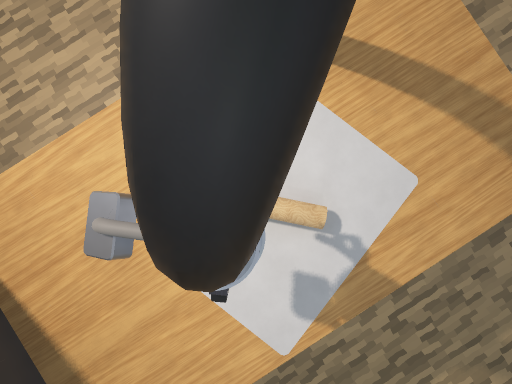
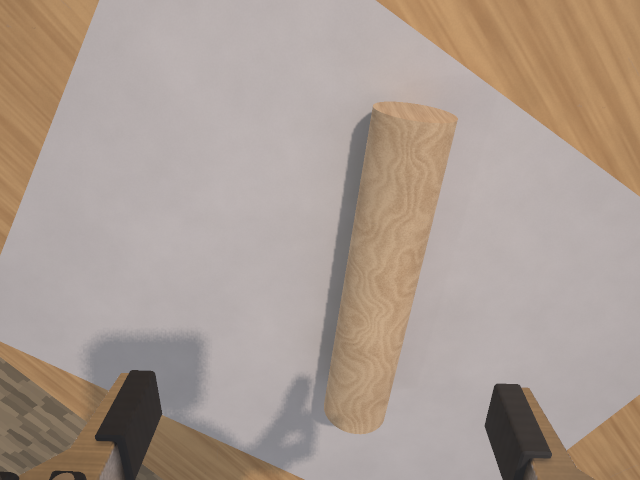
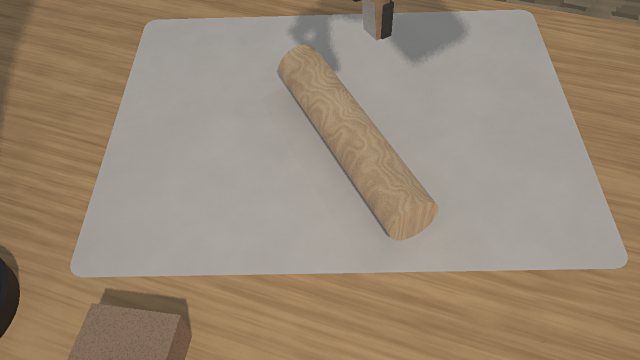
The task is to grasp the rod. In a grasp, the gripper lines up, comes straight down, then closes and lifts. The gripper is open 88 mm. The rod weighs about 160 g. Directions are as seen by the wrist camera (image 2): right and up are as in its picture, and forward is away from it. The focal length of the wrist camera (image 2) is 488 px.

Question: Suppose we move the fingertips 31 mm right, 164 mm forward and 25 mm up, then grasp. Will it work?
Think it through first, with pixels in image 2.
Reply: Open fingertips: [299, 266] and [445, 271]
Their height above the table: 4 mm
Way in: clear.
The fingers overlap it by 37 mm from their tips.
Width at the pads: 42 mm
Once gripped, the pads press on it about 5° from head-on.
Weight: about 160 g
Center of mass: [379, 284], 1 mm horizontally from the middle of where it's gripped
The pads can hold that.
Answer: Yes.
